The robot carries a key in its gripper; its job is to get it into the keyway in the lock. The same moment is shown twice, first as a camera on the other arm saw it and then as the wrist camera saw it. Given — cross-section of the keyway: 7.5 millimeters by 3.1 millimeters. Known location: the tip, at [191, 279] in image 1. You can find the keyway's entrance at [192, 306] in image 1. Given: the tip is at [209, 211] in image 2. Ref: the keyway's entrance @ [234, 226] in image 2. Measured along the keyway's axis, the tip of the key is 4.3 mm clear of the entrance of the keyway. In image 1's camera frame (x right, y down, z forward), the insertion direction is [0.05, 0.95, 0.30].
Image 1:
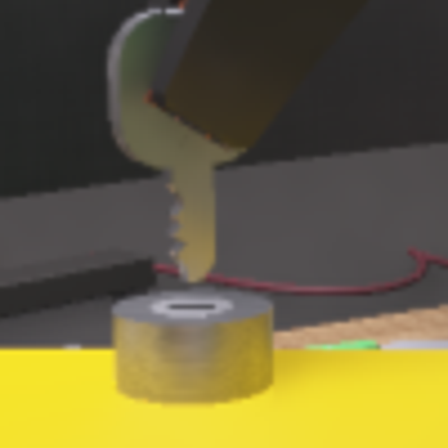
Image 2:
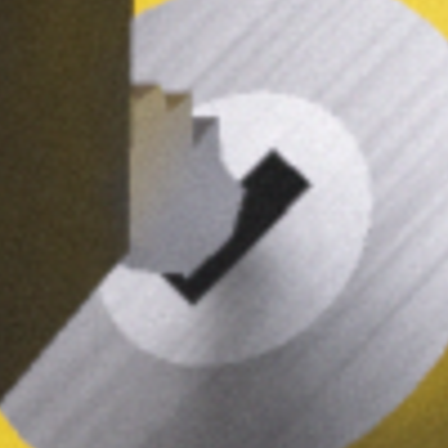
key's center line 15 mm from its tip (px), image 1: [189, 186]
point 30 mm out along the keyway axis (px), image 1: [185, 118]
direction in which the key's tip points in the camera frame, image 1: [0.04, 0.94, 0.34]
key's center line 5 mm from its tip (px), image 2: [165, 182]
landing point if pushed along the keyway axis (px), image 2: [242, 233]
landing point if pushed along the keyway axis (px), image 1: [192, 305]

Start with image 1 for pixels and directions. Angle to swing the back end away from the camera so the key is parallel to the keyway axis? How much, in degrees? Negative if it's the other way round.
2

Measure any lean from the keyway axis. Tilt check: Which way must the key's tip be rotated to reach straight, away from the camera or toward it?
The tip must be rotated 2° toward the camera.

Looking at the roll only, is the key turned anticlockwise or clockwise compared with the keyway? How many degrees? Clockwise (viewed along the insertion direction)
34° anticlockwise

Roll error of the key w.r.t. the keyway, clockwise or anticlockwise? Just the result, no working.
anticlockwise

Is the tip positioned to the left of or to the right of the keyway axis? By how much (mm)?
0.0 mm
